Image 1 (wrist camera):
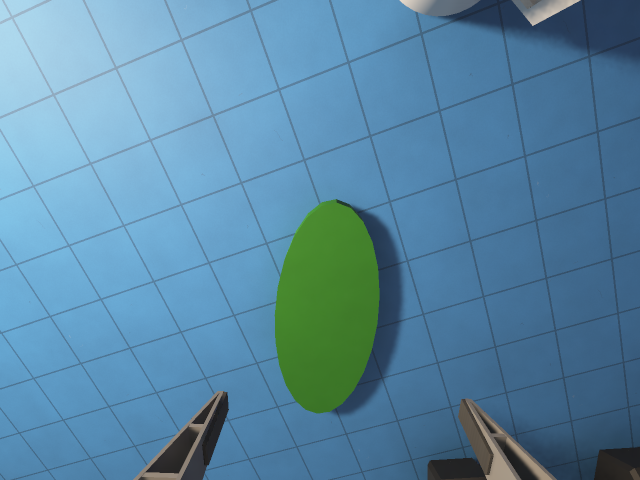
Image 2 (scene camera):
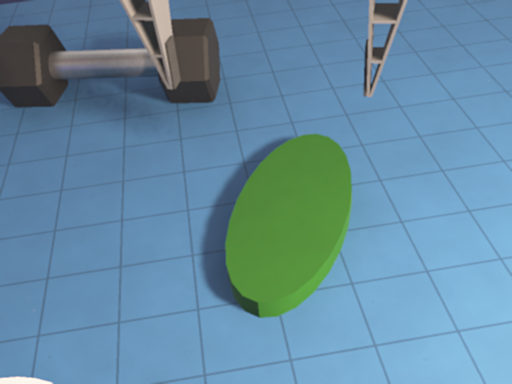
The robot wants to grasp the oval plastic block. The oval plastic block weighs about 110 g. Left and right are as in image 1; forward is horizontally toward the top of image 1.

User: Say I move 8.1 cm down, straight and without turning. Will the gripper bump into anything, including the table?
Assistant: No

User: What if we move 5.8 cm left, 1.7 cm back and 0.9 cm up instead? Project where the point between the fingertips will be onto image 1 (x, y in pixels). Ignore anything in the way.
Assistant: [211, 449]

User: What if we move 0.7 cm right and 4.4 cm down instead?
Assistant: [352, 346]
